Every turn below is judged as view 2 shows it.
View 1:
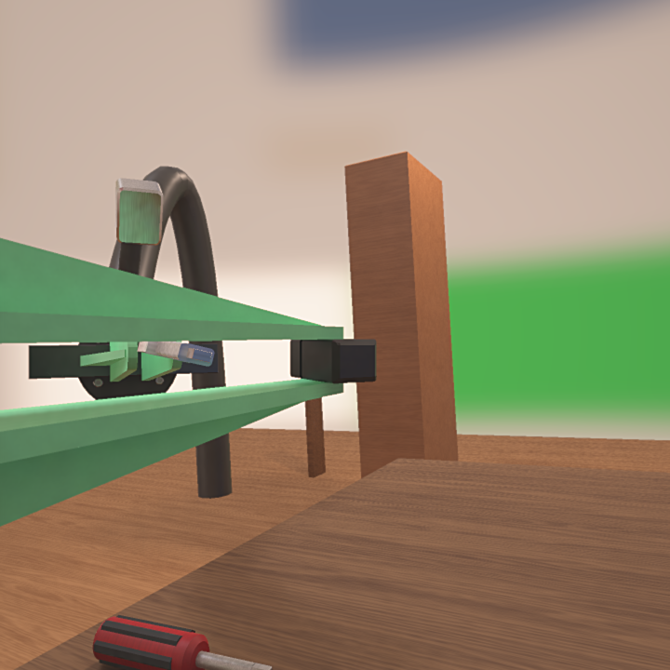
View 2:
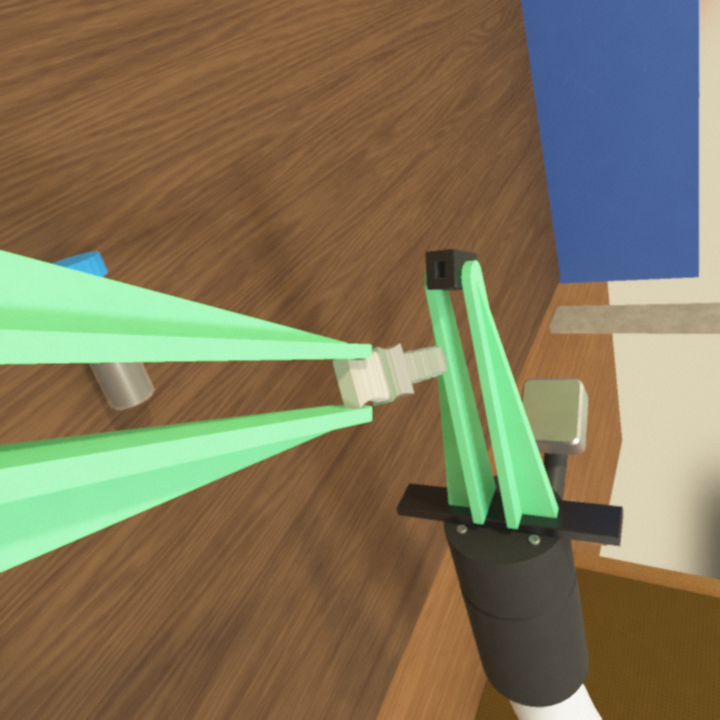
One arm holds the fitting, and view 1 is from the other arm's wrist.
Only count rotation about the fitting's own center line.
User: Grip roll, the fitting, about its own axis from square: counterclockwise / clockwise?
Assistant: Counterclockwise

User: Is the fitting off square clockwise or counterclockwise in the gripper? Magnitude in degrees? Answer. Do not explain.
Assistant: 14 degrees counterclockwise
